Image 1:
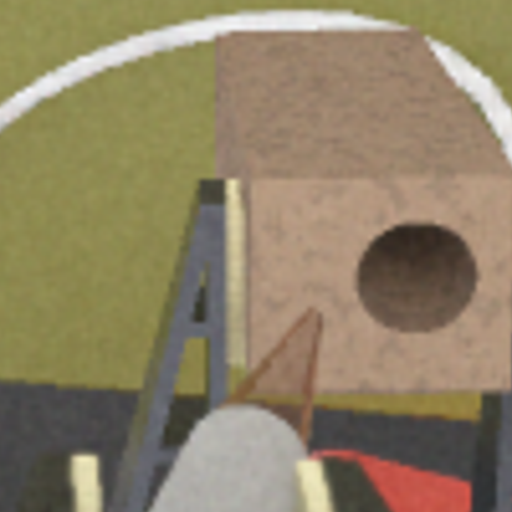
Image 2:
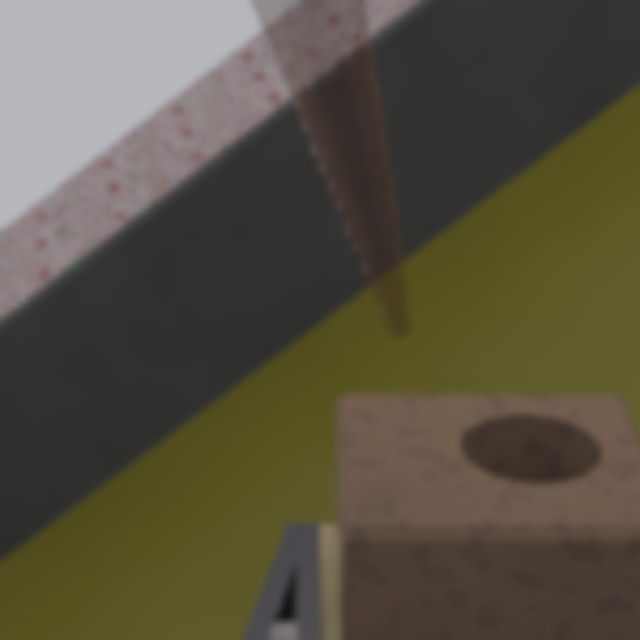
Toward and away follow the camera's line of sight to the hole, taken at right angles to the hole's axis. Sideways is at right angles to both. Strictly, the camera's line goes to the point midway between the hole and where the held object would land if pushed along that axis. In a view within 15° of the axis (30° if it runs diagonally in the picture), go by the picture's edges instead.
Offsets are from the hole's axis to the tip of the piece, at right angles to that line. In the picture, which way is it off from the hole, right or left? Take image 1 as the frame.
left
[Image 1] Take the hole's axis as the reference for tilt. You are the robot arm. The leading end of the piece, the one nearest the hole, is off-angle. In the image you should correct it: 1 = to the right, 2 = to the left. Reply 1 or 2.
2
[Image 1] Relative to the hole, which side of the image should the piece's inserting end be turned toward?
Left
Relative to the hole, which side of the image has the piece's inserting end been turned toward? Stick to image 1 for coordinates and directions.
Right
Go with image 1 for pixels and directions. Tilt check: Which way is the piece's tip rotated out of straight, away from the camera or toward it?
The tip is rotated 6.3° away from the camera.
